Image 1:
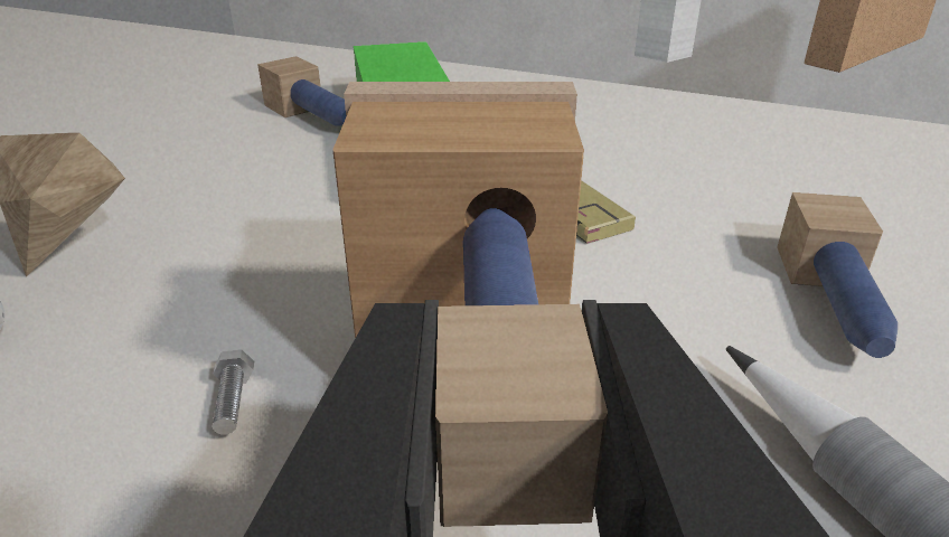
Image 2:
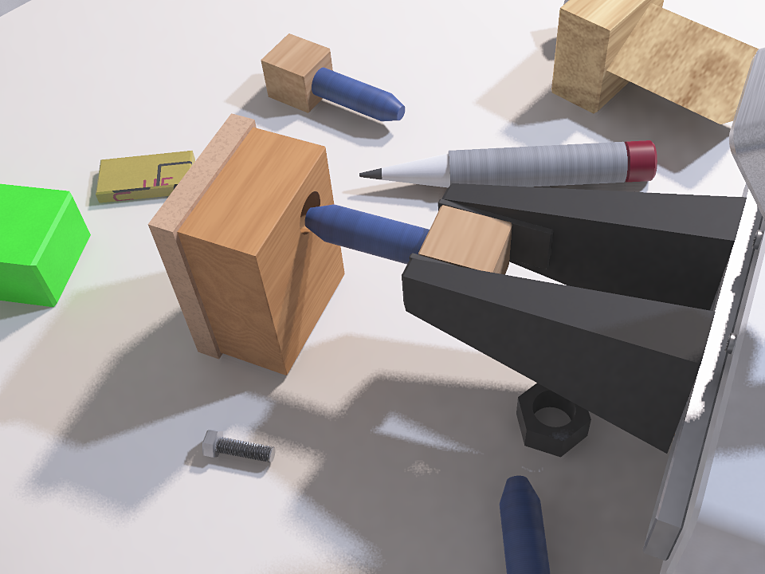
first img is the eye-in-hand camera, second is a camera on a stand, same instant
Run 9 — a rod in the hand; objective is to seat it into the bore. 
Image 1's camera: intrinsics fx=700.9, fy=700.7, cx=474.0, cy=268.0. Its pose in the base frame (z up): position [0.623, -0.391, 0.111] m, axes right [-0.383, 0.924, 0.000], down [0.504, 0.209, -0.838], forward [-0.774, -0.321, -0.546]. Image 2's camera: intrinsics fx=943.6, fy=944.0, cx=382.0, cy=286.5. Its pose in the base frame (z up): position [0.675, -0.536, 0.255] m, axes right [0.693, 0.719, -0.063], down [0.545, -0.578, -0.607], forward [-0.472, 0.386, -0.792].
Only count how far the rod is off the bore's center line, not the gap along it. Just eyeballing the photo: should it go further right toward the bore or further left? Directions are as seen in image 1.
It should go further right.
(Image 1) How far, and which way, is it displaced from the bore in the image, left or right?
1.4 mm left
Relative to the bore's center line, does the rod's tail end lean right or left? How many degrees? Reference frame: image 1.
Right, 2°
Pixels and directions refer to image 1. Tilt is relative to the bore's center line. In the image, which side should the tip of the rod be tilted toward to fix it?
Right
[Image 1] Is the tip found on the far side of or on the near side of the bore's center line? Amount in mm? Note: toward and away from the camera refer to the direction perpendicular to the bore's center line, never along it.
Far side, 0.4 mm
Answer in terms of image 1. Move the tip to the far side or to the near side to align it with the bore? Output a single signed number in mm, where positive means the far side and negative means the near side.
-0.4
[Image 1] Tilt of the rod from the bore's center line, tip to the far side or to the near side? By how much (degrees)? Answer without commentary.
0°
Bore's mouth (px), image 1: (500, 219)
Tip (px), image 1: (492, 222)
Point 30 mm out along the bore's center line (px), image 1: (506, 316)
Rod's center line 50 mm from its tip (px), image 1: (513, 417)
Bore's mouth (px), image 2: (310, 212)
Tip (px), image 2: (309, 217)
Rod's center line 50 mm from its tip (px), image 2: (469, 260)
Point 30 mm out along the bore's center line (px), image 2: (403, 239)
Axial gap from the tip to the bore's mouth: 0.2 mm
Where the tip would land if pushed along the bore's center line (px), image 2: (308, 217)
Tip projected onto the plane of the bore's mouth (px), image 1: (492, 222)
